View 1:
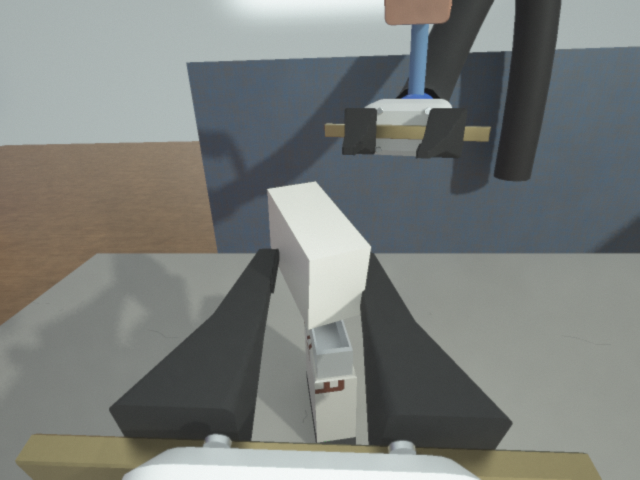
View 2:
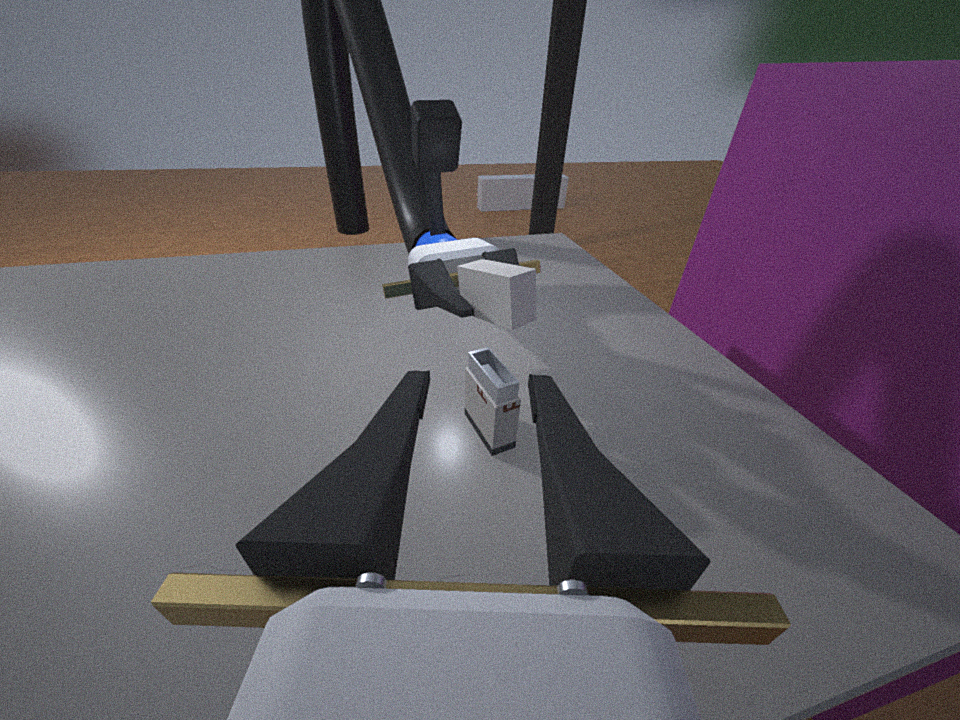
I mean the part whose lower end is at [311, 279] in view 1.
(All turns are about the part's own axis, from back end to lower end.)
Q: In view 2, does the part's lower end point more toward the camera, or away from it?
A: Away

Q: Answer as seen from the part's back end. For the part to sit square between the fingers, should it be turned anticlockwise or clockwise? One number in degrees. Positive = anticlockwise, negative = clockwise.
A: -23

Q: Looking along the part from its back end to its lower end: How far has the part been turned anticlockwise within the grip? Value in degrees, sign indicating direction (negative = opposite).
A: +23
